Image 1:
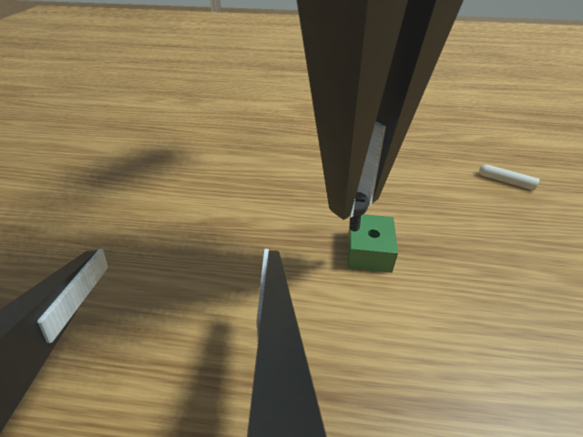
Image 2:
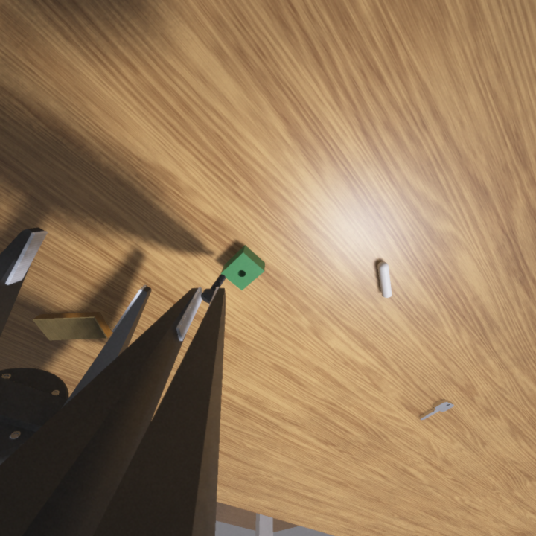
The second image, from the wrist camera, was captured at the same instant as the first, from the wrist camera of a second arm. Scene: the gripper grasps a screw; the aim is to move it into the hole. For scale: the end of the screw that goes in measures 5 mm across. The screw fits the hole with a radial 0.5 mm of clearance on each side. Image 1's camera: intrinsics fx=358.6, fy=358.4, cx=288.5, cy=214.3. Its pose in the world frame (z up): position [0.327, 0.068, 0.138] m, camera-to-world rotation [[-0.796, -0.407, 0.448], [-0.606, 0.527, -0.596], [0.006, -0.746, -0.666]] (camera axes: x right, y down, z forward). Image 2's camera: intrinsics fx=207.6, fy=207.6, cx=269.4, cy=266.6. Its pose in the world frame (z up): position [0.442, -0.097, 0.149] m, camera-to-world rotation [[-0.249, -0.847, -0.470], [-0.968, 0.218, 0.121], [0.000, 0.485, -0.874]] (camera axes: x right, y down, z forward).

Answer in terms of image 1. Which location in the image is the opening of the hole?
x=373, y=233
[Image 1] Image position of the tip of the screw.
x=354, y=227
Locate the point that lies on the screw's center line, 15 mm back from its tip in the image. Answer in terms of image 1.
x=356, y=209
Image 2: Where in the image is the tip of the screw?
x=222, y=276
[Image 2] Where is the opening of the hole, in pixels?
x=241, y=273
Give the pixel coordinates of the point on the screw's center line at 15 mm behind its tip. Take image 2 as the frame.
x=212, y=291
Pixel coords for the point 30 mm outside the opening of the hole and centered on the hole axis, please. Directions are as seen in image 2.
x=236, y=298
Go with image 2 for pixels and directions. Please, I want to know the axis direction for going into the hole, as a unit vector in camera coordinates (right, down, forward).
[0.00, -0.49, 0.87]
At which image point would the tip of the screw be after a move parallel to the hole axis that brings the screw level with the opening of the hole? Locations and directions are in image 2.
x=225, y=270
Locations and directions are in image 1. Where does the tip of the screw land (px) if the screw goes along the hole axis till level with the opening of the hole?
x=352, y=241
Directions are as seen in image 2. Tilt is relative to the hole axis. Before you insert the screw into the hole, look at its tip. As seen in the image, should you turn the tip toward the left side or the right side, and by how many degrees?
The left side, 12 degrees
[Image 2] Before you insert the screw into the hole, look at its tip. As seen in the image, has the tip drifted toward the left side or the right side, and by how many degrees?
The right side, 12 degrees
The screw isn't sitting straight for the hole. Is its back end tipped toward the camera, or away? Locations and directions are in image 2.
Away
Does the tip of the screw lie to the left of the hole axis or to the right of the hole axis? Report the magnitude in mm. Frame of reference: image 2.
Left, 12.5 mm
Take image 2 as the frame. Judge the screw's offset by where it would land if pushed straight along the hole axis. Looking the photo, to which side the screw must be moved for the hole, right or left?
Right
